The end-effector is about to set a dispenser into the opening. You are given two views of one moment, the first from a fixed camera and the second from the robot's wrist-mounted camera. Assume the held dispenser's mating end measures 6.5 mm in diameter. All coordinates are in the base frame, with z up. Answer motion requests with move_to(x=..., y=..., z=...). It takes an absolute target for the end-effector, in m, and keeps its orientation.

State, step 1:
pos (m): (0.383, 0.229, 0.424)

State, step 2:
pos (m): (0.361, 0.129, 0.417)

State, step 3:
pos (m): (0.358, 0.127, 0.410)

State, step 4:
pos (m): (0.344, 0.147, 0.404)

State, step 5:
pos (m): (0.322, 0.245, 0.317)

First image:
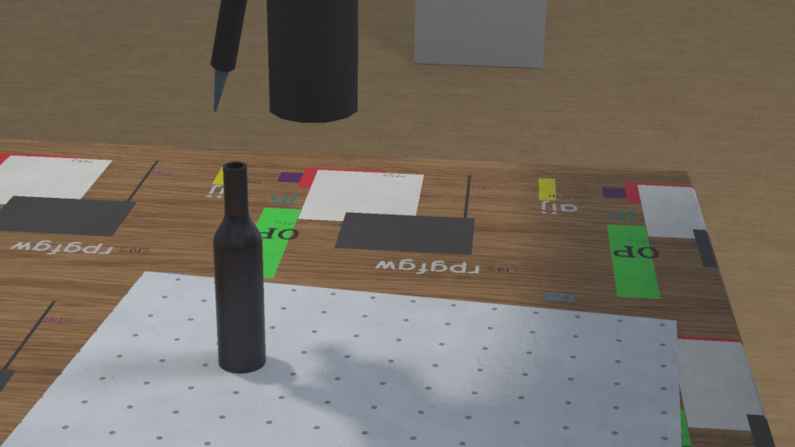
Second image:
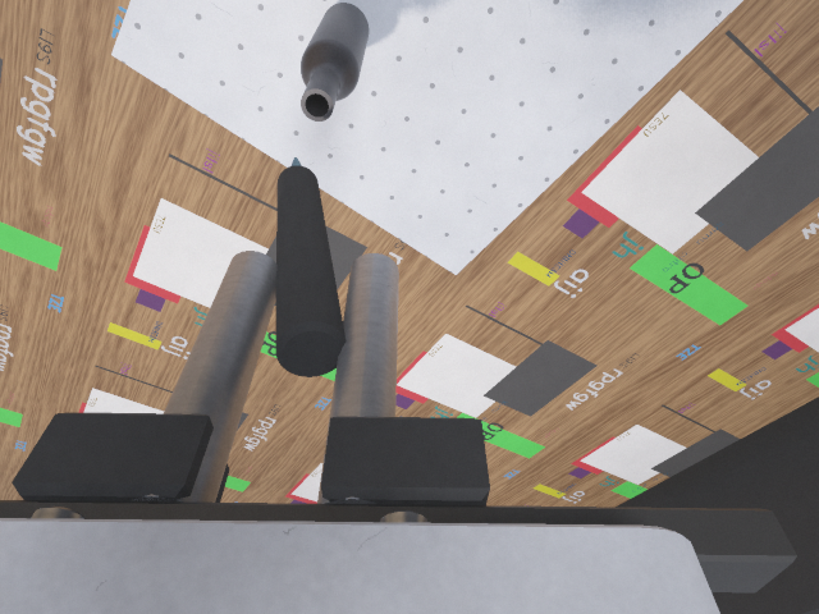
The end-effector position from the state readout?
(0.322, 0.245, 0.317)
